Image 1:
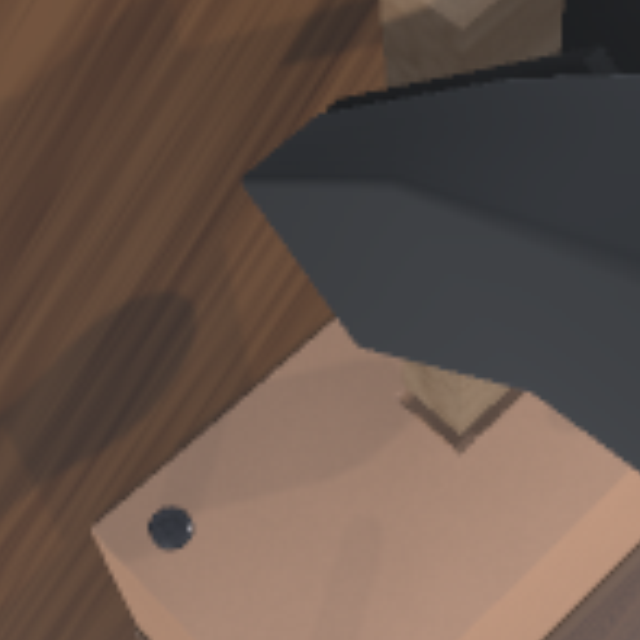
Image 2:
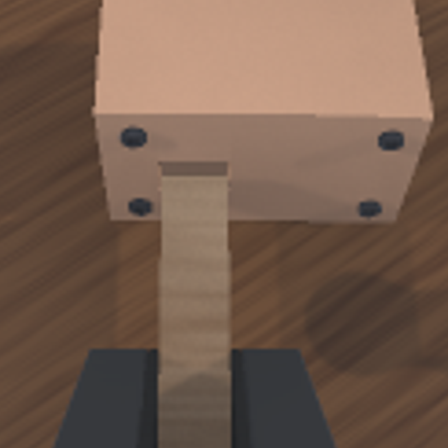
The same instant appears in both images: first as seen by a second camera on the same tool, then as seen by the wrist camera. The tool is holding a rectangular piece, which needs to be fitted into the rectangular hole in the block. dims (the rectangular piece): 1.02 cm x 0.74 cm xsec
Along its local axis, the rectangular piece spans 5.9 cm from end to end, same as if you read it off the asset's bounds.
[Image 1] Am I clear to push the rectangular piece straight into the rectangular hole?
Yes. It's lined up and straight, so guide it straight in.
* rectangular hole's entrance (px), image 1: (468, 386)
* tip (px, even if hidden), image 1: (469, 378)
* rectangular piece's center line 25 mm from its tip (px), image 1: (472, 235)
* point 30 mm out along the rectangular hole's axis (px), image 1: (472, 214)
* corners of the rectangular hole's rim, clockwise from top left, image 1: (398, 396), (476, 325), (537, 376), (458, 450)
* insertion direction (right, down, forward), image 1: [0.20, 0.53, 0.83]
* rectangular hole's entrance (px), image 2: (194, 175)
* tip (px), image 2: (194, 185)
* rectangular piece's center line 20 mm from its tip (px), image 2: (194, 298)
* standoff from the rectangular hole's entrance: 1.8 mm
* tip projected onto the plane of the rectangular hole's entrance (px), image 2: (194, 175)
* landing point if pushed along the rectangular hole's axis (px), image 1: (468, 387)
